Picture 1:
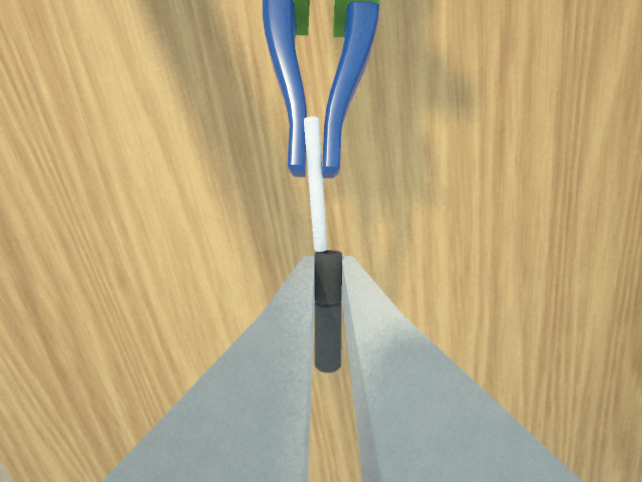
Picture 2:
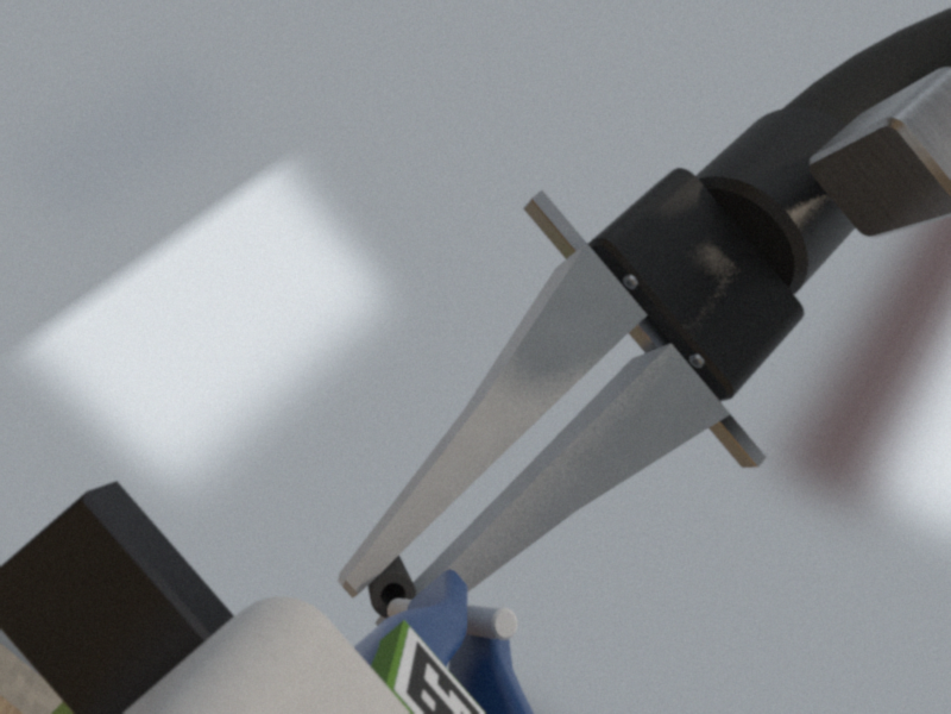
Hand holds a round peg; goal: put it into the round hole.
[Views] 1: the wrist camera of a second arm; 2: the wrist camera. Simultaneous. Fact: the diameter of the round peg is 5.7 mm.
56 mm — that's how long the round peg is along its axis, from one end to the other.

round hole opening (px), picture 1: x=328, y=252
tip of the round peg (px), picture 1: x=320, y=249
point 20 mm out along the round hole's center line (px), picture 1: x=328, y=206
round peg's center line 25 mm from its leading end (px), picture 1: x=316, y=196
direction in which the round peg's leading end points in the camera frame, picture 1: [0.06, 0.88, 0.47]
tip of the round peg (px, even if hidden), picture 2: x=397, y=610
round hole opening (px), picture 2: x=393, y=595
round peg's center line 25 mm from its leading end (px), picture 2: x=437, y=615
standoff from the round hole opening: 0.9 mm
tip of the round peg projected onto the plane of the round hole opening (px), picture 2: x=396, y=609
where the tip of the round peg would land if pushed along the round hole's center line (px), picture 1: x=320, y=251
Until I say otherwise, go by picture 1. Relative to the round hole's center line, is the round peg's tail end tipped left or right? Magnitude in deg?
3 deg left
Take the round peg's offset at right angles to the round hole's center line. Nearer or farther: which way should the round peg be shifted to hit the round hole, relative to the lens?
Nearer
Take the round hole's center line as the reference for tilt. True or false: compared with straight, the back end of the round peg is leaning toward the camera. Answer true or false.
true
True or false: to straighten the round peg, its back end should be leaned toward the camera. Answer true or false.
false
